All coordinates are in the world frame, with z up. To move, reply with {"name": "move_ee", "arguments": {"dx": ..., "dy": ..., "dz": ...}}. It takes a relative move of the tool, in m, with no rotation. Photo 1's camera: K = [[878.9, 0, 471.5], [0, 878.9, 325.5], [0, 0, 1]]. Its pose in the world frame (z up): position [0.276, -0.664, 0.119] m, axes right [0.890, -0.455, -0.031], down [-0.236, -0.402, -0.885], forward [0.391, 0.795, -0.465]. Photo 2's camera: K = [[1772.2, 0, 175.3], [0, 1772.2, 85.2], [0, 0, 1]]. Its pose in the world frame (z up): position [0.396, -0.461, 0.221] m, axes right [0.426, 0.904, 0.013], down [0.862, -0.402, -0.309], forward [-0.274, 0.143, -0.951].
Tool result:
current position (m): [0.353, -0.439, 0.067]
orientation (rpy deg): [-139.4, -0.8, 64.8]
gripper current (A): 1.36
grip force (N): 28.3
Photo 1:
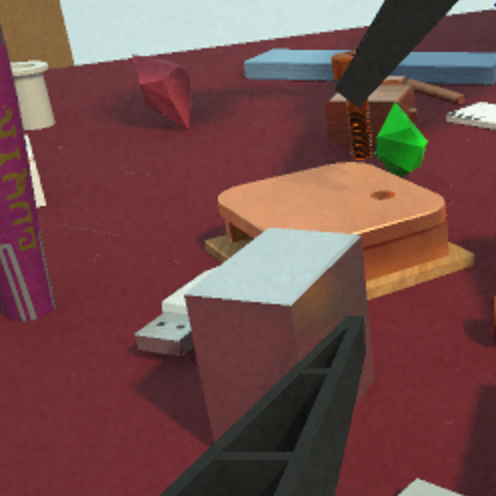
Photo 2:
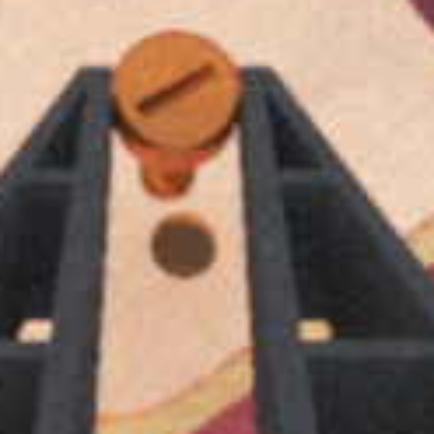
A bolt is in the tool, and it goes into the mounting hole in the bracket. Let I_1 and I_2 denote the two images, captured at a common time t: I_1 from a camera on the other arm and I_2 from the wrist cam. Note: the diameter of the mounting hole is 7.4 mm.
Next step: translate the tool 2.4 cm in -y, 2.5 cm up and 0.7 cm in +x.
{"name": "move_ee", "arguments": {"dx": 0.007, "dy": -0.024, "dz": 0.025}}
